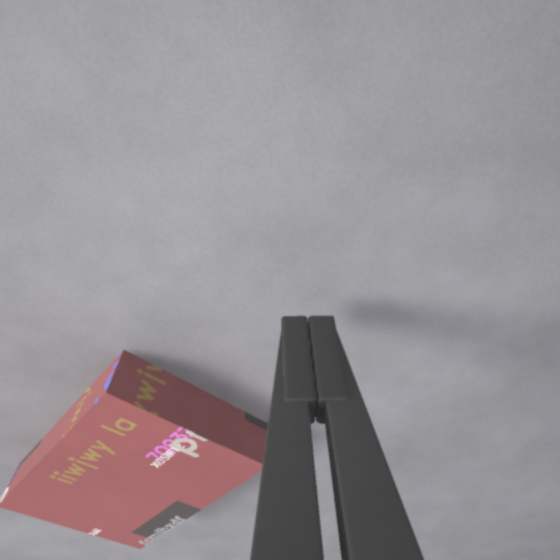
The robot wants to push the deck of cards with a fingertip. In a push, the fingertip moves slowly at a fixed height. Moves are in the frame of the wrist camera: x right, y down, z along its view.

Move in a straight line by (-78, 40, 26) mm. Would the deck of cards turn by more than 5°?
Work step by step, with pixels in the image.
The push goes from (307, 327) to (90, 426).
In the image, it goes mostly left.
The center of mass is at (133, 464). Projected to the push's height, it's at (130, 473).
The push's line passes above the center of mass.
Pushing left, above the center of mass, turns it counterclockwise.
Answer: Yes.
